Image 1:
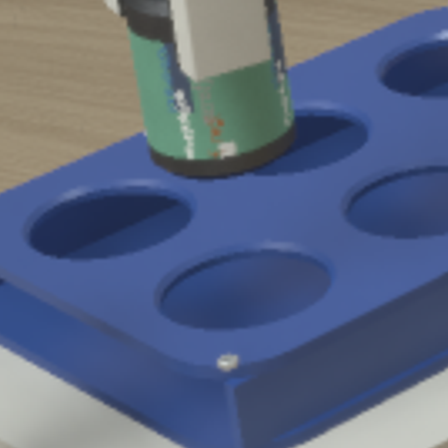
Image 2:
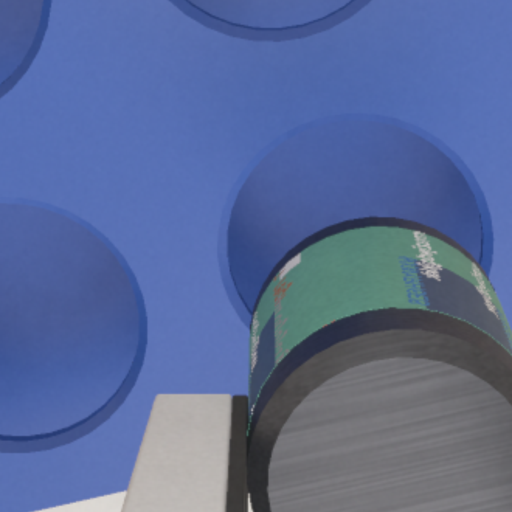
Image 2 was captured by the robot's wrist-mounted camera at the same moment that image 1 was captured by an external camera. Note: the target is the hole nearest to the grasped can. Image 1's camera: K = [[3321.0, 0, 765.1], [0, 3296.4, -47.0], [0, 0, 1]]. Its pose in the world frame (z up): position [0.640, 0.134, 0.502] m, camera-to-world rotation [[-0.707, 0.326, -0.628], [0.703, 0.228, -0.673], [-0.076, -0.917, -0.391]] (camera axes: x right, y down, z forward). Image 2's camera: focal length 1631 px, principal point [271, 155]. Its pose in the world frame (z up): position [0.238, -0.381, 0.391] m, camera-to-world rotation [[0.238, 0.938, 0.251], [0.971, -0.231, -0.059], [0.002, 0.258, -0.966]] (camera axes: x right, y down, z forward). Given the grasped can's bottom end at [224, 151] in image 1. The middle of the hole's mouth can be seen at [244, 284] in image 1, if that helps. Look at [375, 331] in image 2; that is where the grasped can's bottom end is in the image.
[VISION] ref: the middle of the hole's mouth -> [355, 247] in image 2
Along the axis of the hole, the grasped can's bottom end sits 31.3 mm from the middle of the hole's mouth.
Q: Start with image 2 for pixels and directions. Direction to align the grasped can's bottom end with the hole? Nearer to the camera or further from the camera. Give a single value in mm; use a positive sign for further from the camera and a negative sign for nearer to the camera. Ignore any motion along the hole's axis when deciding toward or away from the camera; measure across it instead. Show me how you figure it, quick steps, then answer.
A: Image 2: leading end at [375, 331], hole at [355, 247]
Image 1: leading end at [224, 151], hole at [244, 284]
Let g be the gap along the axis, d the offset away from image 2's camera, and s the offset to the right in image 2
s ≈ 0.7 mm
In image 2 it looks 10.1 mm out along the axis: 0.32 g + 0.95 d = 10.1
In image 1 it looks 27.4 mm out along the axis: 0.89 g - 0.22 d - 0.41 s = 27.4
Solving: g = 31.1 mm, d = 0.1 mm
Final answer: -0.1
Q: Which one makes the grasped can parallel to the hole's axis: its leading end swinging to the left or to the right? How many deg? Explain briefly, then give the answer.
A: Leading end at [375, 331]
30 mm back along its center line: [395, 441]
If it were straight, that would be at [394, 440]
The difference has a component of 0.6 px to the right
At about 10.02 px/mm, that's 0.6 / 10.02 = 0.1 mm
Its rear end leans asin(0.1 / 30) = 0° that way
Final answer: 0 deg
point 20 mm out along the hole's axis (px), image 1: [231, 198]
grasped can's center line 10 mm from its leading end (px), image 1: [217, 107]
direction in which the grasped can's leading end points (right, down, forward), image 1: [0.08, 0.91, 0.40]
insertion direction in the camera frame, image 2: [0.00, -0.26, 0.97]
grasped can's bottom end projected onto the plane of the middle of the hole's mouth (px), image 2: [360, 248]
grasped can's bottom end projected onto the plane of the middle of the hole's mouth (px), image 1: [245, 286]
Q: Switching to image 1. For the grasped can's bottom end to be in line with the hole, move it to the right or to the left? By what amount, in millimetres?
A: 0.1 mm left
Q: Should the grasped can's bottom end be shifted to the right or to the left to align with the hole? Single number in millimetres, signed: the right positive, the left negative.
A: -0.1
